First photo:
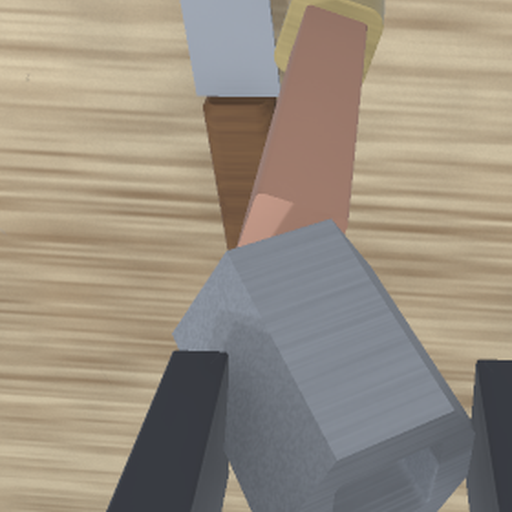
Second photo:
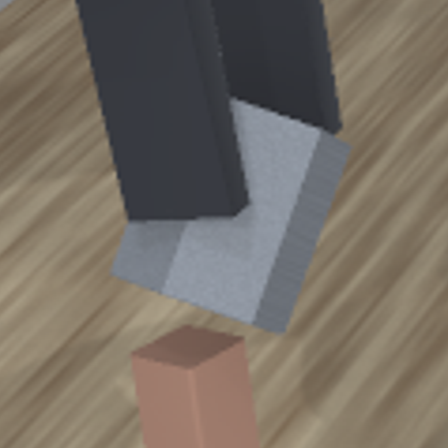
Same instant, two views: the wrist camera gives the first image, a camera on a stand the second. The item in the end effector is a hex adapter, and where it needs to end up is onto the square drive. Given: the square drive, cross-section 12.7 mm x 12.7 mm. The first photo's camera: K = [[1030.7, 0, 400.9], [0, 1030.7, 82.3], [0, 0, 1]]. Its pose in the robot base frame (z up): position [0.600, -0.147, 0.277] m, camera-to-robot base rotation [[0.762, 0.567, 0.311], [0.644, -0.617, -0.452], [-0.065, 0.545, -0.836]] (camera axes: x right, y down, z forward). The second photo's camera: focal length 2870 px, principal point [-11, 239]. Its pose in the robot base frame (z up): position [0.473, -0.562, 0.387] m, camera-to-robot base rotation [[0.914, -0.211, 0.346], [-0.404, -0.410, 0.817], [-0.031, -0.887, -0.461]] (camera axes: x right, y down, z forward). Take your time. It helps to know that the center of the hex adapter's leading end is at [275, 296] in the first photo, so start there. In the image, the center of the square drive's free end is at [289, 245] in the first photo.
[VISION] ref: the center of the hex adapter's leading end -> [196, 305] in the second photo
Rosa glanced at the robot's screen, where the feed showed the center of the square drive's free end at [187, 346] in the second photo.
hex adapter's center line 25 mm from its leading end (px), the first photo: [364, 459]
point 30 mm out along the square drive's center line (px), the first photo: [260, 398]
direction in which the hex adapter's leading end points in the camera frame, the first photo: [-0.48, -0.59, 0.65]
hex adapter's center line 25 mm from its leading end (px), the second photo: [253, 146]
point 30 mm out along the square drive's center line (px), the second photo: [159, 158]
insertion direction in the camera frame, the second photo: [0.16, 0.93, 0.34]
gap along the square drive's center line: 7 mm
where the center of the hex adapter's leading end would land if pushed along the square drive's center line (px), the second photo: [203, 350]
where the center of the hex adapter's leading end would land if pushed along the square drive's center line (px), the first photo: [281, 264]

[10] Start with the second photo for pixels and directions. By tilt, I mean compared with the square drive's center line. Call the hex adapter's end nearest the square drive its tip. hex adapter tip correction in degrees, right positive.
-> 27.7

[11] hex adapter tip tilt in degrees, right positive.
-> -27.7

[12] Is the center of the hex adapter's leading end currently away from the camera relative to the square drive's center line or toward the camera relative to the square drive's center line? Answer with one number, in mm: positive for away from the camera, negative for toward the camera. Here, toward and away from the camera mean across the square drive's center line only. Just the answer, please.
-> -2

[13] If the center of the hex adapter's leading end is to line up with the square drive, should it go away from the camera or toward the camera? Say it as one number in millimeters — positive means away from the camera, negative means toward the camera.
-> 2

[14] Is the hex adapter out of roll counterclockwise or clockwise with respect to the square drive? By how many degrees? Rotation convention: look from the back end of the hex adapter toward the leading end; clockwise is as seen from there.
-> counterclockwise, 16.9°

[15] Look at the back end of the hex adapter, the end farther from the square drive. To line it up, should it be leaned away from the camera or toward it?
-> Toward it

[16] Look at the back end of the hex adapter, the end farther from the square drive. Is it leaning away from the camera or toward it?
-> Away

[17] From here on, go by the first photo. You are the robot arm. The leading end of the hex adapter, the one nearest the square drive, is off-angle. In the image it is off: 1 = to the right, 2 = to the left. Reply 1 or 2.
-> 2

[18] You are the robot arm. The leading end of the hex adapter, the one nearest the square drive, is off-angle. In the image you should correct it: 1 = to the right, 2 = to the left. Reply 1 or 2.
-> 1
